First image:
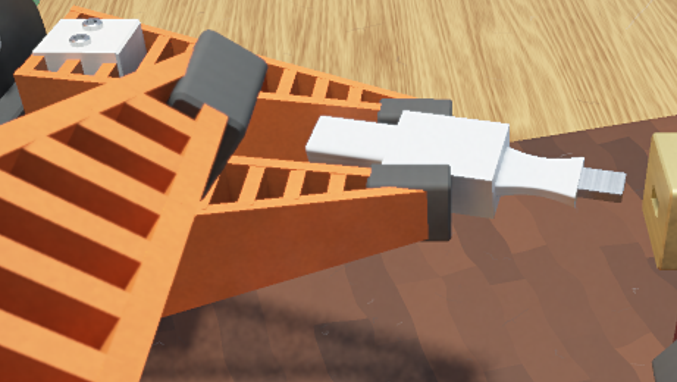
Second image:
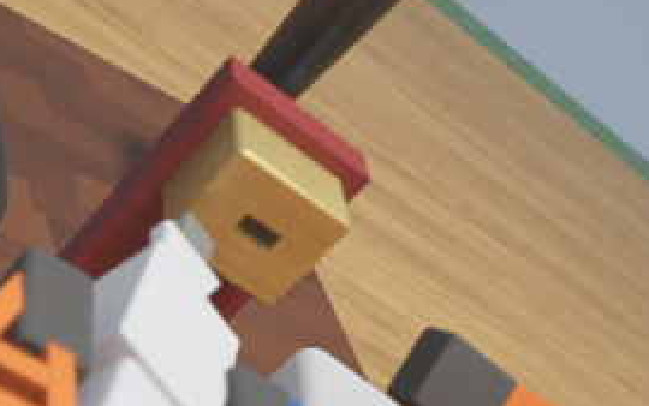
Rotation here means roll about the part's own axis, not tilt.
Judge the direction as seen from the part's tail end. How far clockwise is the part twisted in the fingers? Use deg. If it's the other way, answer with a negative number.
15

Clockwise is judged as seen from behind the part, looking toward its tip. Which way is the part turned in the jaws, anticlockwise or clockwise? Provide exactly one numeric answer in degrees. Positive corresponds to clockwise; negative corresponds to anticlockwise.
15
